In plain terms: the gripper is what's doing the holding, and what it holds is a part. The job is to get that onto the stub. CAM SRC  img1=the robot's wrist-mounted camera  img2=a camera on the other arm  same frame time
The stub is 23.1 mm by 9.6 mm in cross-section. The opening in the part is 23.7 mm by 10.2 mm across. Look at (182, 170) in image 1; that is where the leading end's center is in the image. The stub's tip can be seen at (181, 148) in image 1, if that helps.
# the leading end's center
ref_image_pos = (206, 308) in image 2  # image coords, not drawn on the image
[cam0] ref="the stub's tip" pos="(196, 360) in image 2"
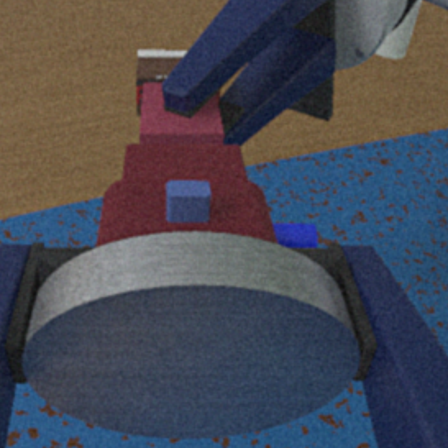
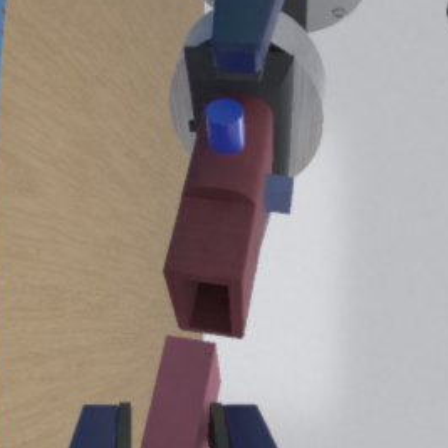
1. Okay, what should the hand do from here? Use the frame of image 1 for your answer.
It's lined up and straight, so guide it straight on.
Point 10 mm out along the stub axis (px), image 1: (182, 166)
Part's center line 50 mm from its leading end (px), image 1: (189, 301)
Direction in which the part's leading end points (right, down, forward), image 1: [-0.02, -0.59, 0.81]
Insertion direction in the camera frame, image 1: [-0.02, -0.60, 0.80]
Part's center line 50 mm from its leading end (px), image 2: (243, 134)
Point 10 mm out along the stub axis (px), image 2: (205, 316)
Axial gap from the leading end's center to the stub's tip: 12 mm
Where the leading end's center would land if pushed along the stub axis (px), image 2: (195, 360)
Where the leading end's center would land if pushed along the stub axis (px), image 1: (181, 149)
